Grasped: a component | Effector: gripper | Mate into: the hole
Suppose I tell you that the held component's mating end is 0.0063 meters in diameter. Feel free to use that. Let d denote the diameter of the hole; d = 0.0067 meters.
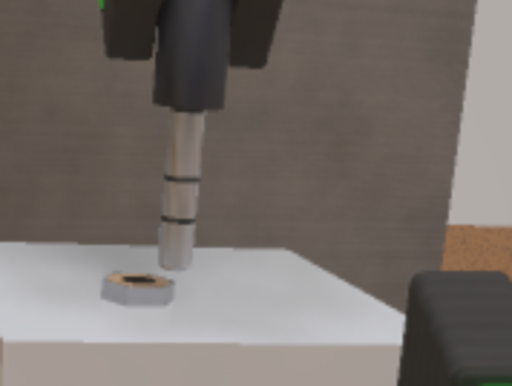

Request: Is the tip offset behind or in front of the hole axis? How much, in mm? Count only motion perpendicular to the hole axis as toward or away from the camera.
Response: Hard to tell from this view: probably between 8.0 mm in front and 3.0 mm behind. A closer look or another angle would help.

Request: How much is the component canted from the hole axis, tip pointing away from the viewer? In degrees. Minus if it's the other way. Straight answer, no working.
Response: 0
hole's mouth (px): (138, 280)
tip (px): (174, 268)
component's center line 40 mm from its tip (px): (192, 49)
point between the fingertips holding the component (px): (198, 5)
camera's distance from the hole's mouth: 24.5 cm
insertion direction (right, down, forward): [-0.07, 0.97, 0.23]
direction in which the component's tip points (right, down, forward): [-0.07, 0.97, 0.23]
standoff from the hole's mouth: 2.8 mm
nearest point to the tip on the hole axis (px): (140, 265)
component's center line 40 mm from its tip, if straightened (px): (192, 49)
